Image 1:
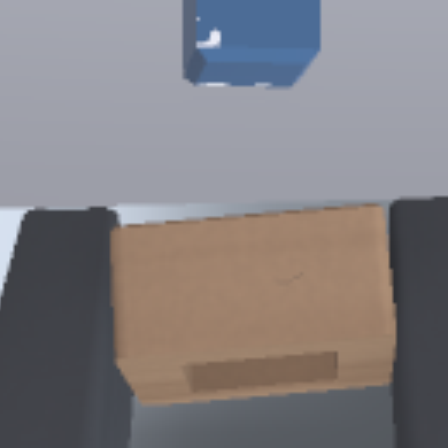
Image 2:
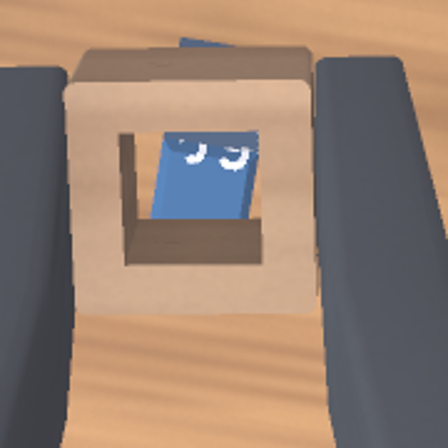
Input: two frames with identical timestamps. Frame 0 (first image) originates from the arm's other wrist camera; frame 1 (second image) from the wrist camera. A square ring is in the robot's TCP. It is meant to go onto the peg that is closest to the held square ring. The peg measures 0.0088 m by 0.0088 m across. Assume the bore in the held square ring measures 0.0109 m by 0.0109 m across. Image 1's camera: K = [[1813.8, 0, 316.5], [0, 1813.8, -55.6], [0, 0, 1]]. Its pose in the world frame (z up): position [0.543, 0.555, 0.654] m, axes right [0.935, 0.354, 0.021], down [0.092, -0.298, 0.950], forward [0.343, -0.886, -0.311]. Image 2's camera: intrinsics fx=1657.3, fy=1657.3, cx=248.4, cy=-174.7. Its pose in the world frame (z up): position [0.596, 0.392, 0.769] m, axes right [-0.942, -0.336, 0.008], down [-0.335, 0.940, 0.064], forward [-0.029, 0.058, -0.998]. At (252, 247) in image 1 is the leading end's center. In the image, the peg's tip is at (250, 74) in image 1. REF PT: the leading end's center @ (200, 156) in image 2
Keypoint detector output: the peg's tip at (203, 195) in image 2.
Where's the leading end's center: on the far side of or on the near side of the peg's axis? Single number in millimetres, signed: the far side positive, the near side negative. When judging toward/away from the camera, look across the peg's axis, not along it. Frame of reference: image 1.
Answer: +6.6
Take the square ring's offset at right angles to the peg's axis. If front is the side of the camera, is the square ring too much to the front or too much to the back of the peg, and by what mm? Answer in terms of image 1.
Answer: Too much to the back, 6.6 mm.
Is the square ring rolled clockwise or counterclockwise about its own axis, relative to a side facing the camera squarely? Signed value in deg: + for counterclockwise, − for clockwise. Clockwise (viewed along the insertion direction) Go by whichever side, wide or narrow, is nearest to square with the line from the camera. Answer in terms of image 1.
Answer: +2
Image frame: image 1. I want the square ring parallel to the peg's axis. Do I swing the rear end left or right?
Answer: Left
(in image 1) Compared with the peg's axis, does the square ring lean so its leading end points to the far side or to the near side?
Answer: Far side
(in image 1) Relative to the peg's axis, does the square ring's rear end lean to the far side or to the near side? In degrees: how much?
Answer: Near side, 6°
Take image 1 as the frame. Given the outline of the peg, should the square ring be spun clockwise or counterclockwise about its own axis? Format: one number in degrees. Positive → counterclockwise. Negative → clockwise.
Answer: -11
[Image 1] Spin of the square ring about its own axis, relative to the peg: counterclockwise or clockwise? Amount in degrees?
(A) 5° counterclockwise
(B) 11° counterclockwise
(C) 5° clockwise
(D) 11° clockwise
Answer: B
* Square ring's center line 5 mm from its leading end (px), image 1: (257, 314)
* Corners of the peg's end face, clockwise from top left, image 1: (207, 61), (307, 63), (290, 87), (195, 85)
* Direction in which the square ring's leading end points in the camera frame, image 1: [-0.08, -0.91, 0.40]
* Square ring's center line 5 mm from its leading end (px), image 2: (195, 179)
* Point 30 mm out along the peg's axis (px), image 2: (195, 314)
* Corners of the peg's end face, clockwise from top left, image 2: (170, 150), (248, 163), (236, 239), (158, 227)
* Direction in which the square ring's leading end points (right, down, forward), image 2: [0.05, -0.16, 0.99]
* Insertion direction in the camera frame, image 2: [-0.01, -0.06, 1.00]
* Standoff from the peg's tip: 11.4 mm
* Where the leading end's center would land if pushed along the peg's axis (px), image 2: (203, 123)
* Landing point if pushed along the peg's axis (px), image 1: (251, 96)
